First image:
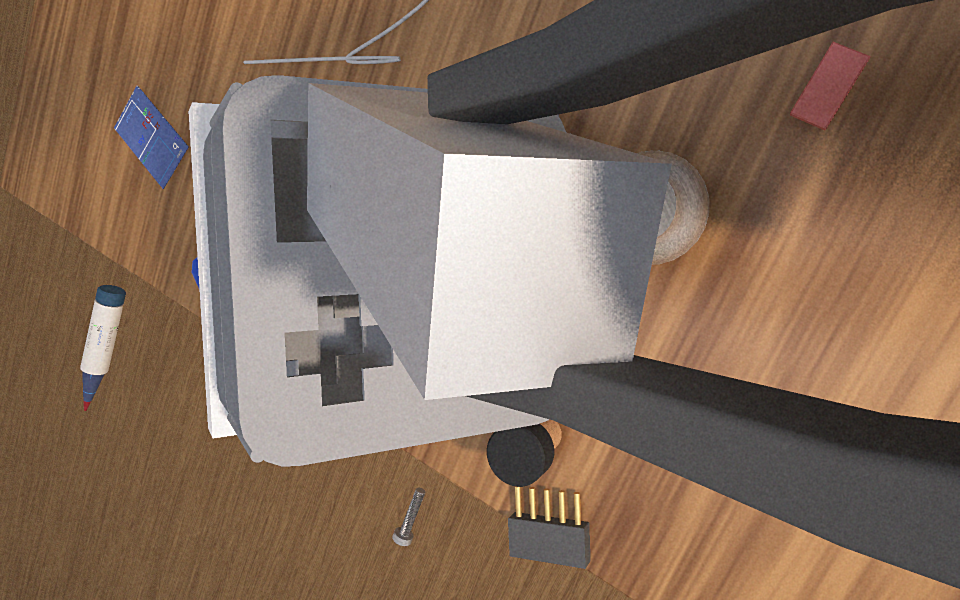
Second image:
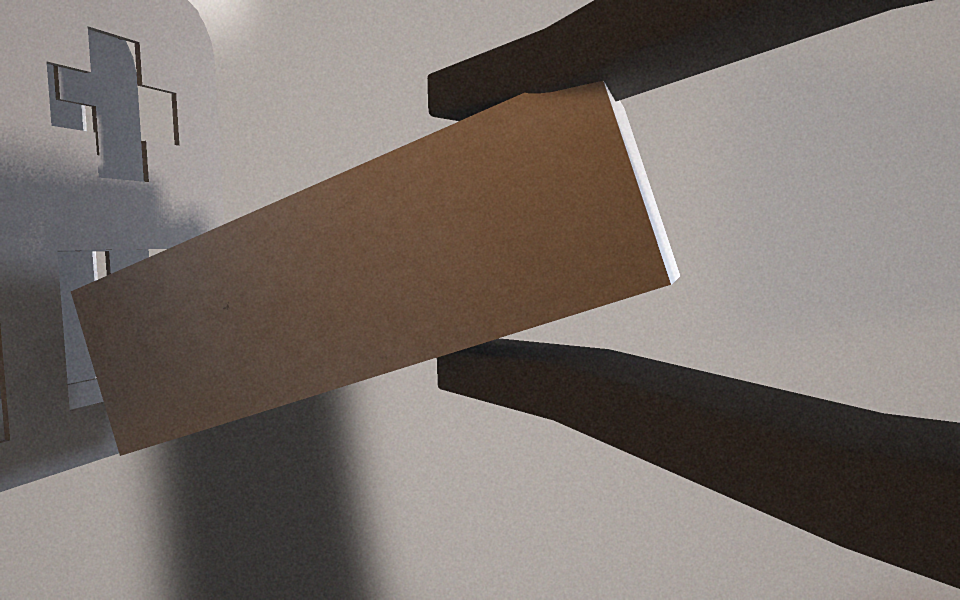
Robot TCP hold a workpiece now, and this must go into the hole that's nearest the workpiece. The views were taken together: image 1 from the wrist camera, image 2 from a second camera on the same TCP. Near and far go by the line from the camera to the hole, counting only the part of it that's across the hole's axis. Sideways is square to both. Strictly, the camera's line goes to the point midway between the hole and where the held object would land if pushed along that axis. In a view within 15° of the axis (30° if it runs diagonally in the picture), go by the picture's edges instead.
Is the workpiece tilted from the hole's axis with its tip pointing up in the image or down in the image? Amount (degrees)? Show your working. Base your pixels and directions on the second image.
Tip at (161, 360)
50 mm back along its center line: (321, 301)
If it were straight, that would be at (321, 369)
The difference has a component of 68.1 px up in the image
At about 4.39 px/mm, that's 68.1 / 4.39 = 15.5 mm
Its rear end leans asin(15.5 / 50) = 18° that way, so its tip points down in the image
Final answer: down, 18°
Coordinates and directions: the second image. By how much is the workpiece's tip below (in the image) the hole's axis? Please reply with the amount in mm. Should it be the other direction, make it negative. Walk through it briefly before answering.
Tip at (161, 360), hole at (134, 322)
Gap along the axis ≈ 17.9 mm
Pushed straight in, it lands at (113, 357)
Its miss has a component of 35.5 px down in the image
Scale that way ≈ 3.71 px/mm
Offset = 35.5 / 3.71 = 9.6 mm
Final answer: 9.6
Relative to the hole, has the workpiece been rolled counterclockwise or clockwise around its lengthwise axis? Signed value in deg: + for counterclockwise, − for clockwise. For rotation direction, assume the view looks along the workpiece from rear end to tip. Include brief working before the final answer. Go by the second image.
Across its tip, its midline runs from (139, 287) to (184, 433)
Matched to the hole, that would run from (139, 287) to (184, 433)
So it's rolled about 0°
Final answer: 0
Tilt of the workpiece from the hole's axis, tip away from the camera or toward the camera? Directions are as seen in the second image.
toward
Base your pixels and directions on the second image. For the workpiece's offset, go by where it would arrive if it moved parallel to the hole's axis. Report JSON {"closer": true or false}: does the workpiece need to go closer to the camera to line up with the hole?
{"closer": false}
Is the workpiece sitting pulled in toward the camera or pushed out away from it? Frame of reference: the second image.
Pulled in toward the camera, 5.6 mm.
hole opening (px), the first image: (333, 182)
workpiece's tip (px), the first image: (369, 151)
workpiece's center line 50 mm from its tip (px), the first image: (413, 183)
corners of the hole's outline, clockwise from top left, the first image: (270, 119), (386, 126), (391, 240), (276, 242)
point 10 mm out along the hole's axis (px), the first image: (341, 179)
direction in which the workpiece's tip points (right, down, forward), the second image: [-0.90, 0.30, 0.33]
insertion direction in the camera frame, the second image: [-0.91, -0.01, 0.40]
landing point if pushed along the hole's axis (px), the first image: (353, 158)
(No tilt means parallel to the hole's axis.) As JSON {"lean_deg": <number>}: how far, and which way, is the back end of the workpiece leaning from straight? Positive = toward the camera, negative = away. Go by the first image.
{"lean_deg": 12}
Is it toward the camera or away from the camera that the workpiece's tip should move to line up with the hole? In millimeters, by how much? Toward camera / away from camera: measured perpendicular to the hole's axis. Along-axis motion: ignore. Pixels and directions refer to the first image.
toward, 9.9 mm
